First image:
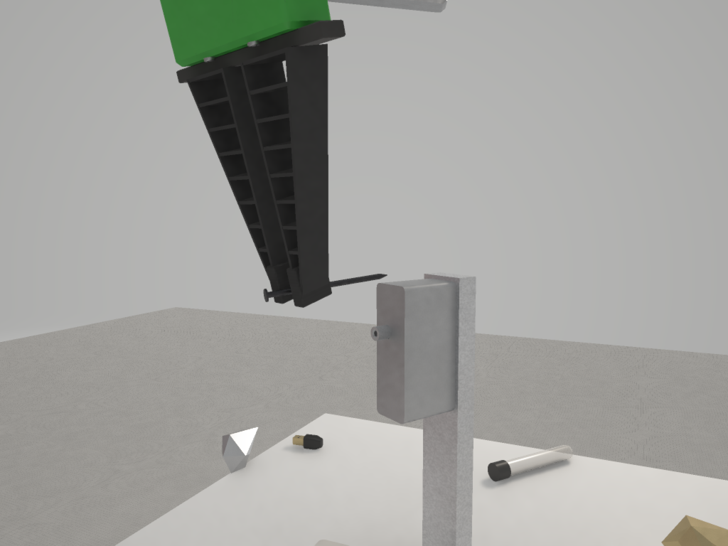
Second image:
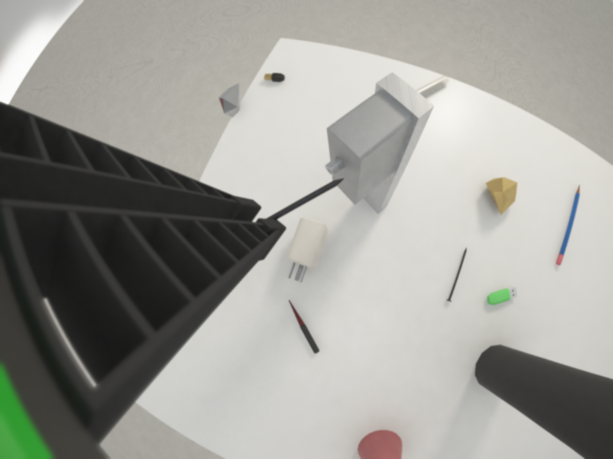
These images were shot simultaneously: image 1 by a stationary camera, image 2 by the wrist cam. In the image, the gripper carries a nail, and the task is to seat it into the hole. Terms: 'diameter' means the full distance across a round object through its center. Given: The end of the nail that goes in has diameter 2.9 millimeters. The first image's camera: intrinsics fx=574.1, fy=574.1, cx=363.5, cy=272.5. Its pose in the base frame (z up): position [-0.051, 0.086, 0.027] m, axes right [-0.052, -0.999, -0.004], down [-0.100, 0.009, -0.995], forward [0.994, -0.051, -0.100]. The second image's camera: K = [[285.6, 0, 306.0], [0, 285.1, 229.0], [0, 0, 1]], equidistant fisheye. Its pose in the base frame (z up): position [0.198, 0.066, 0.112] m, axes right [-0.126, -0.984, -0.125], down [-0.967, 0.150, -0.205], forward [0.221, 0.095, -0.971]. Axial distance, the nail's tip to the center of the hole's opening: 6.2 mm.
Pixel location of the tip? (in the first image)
[387, 275]

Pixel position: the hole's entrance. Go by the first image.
[374, 333]

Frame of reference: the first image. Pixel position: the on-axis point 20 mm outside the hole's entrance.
[344, 338]

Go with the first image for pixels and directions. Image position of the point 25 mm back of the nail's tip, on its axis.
[342, 282]

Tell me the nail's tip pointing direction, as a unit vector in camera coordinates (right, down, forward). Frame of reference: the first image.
[0.92, -0.15, 0.36]

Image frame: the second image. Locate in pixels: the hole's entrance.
[329, 170]

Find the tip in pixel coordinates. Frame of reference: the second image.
[343, 178]

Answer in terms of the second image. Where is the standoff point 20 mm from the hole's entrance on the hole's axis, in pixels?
[302, 192]

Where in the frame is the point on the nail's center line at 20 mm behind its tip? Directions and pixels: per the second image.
[303, 200]

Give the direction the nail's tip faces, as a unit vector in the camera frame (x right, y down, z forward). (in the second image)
[0.87, -0.48, -0.12]

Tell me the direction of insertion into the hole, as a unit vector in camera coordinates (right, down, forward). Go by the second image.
[0.77, -0.64, 0.04]

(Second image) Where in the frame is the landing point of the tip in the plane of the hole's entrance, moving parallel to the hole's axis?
[354, 169]

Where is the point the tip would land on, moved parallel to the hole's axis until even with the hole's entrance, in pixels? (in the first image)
[396, 274]

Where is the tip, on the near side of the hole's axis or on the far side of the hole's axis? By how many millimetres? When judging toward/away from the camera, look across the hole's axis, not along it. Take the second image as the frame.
40 mm to the near side

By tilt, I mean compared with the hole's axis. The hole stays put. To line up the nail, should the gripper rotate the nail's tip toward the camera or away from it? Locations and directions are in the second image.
Rotate the tip 10° away from the camera.

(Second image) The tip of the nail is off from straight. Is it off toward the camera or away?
toward

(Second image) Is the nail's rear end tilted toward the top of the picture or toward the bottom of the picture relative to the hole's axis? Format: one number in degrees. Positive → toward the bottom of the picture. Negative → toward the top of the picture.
-10

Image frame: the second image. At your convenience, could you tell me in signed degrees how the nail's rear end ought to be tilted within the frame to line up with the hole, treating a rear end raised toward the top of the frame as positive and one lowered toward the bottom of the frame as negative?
-10°
